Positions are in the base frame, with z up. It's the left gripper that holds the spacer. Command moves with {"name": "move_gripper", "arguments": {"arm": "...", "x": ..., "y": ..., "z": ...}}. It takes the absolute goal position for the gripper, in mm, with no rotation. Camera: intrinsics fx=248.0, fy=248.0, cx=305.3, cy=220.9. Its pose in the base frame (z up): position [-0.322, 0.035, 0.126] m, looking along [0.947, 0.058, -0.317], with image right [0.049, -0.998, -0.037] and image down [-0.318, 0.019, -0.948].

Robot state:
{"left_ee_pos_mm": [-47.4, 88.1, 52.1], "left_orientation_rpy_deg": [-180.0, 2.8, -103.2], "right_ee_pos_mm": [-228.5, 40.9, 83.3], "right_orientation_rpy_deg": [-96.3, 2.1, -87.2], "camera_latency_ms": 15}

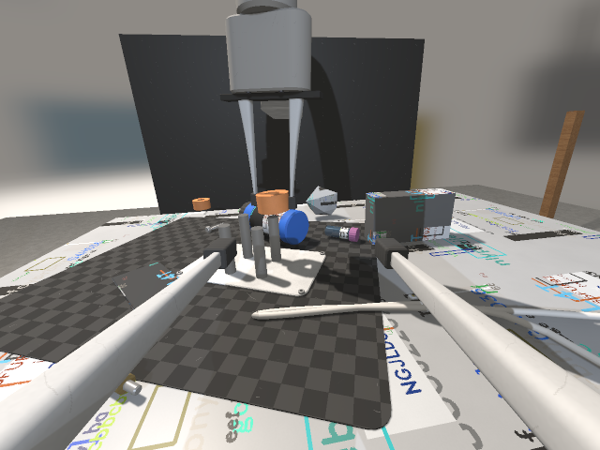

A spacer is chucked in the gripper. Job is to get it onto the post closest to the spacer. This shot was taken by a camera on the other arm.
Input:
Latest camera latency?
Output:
15 ms
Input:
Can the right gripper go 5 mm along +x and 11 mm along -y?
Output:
{"name": "move_gripper", "arguments": {"arm": "right", "x": -223.5, "y": 29.9, "z": 83.3}}
